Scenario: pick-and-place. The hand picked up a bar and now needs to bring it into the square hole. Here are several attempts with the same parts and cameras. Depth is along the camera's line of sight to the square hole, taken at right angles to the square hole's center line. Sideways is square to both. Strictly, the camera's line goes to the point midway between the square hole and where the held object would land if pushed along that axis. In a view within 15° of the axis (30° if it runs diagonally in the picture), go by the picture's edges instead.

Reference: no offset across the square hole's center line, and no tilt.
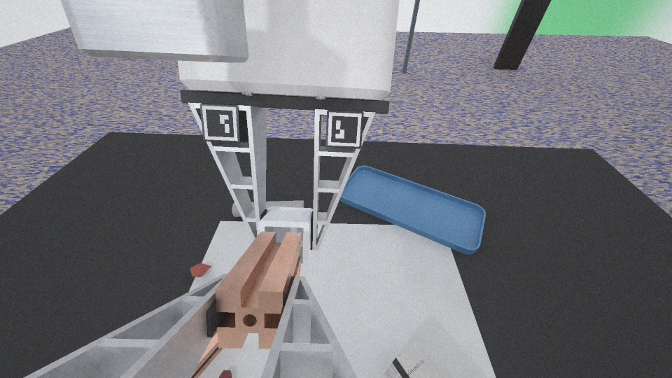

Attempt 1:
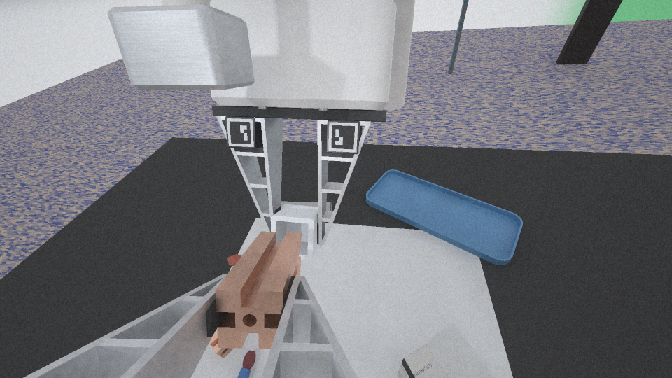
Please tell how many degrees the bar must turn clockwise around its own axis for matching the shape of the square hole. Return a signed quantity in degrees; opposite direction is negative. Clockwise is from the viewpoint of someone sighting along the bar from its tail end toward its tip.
0
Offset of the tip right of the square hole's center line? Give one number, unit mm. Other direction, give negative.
2.9
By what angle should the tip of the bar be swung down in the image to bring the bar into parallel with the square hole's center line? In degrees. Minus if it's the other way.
1
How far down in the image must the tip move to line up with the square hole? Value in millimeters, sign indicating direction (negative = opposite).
2.9

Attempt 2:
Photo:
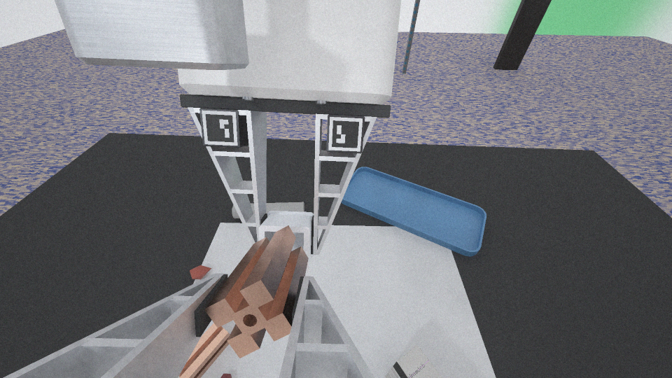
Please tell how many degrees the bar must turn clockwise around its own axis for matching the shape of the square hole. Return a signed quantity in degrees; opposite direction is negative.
31
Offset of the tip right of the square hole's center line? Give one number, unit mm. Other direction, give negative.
-1.2
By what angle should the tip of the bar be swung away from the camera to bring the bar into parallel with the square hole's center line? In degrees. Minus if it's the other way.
0
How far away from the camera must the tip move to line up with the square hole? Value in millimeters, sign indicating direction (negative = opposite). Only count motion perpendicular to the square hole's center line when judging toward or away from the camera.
1.9

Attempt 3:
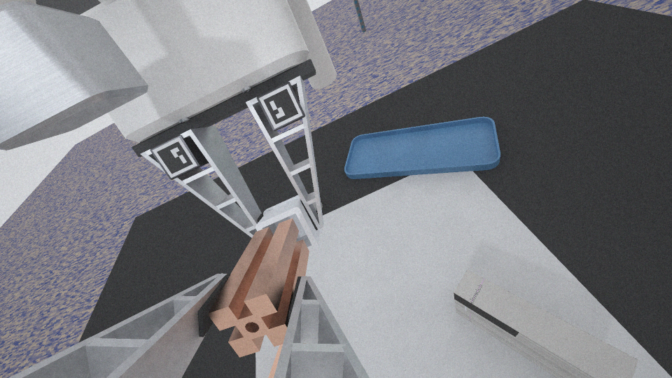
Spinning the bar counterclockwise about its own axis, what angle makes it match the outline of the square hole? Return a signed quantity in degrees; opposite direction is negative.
3
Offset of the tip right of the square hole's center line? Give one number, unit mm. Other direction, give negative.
-1.0
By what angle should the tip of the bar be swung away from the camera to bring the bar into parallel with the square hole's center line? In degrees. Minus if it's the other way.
7
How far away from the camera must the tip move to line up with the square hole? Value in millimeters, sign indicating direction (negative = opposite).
2.4

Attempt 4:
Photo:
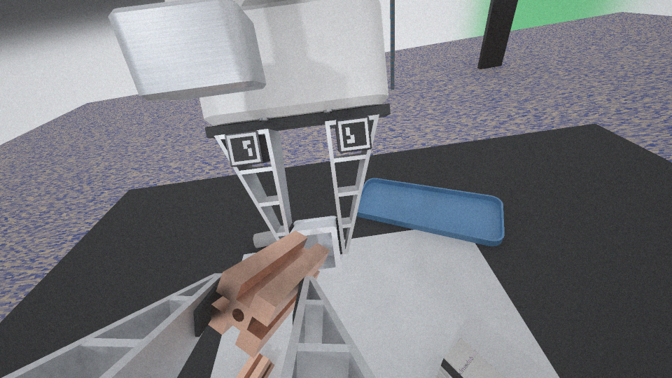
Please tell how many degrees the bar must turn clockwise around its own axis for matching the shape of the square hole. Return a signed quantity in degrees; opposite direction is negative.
-32
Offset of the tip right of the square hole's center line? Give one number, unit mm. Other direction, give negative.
-4.8
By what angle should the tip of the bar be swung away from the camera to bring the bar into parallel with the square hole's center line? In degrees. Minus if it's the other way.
6
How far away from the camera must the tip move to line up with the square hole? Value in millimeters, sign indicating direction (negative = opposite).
1.6

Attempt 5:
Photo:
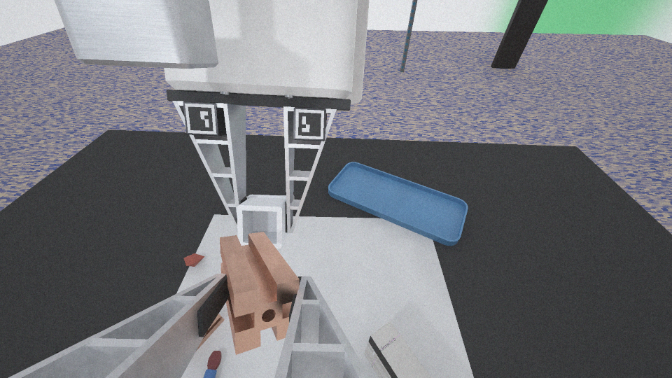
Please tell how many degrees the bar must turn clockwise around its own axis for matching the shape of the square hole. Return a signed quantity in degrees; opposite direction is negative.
0
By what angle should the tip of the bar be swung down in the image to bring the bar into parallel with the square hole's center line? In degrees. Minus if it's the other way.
0
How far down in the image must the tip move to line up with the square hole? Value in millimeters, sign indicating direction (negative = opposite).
-3.2

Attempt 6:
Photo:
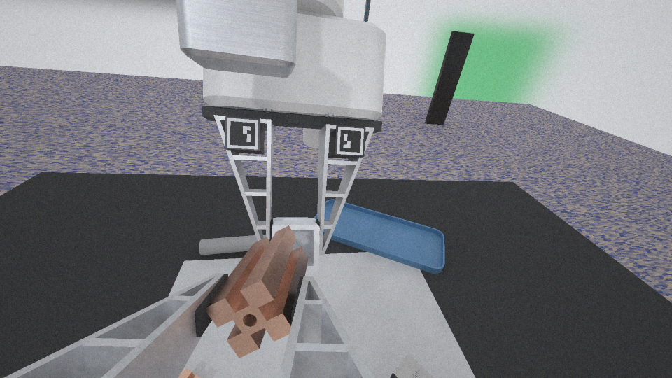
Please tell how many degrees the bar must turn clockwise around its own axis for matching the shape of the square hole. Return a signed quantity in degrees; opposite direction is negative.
30
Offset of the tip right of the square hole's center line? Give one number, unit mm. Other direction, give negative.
-7.8
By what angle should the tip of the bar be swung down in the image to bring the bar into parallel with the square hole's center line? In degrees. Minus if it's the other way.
11
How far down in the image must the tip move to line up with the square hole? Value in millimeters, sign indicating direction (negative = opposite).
2.1

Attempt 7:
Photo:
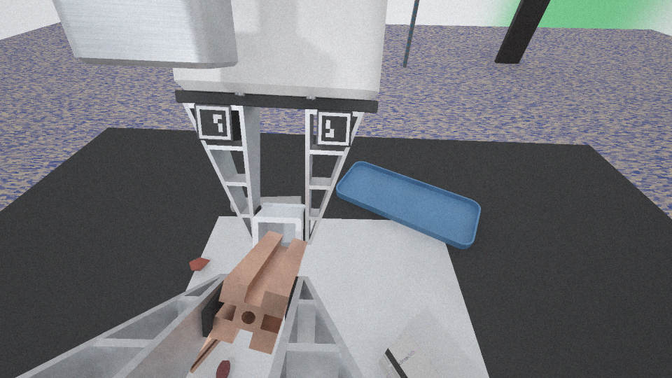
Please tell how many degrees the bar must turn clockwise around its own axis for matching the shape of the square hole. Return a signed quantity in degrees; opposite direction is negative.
-14
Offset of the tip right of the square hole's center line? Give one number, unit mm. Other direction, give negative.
6.1
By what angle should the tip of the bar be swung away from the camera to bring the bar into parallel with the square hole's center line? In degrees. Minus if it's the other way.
-4
